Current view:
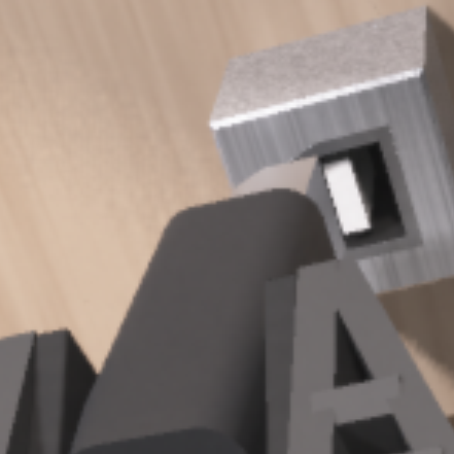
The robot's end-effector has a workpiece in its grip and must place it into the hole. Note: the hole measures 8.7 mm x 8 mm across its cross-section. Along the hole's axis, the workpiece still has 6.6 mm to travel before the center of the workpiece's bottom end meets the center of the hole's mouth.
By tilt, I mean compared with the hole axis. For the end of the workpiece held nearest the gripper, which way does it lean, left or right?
left
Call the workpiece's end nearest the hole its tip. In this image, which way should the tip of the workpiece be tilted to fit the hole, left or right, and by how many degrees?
Left, 3 degrees
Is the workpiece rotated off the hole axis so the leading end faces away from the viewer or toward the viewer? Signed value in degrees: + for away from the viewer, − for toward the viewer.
-2
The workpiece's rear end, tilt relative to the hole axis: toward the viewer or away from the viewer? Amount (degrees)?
2 deg away
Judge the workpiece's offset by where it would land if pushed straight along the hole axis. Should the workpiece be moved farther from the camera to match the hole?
Yes
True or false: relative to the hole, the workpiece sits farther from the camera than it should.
False
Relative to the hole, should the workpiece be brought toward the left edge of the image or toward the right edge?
It should be brought toward the right edge.
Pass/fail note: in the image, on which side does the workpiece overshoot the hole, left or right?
Left
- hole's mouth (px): [345, 200]
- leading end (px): [287, 210]
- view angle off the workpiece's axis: 28 deg
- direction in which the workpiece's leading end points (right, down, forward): [0.18, -0.55, 0.82]
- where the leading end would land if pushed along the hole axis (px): [294, 175]
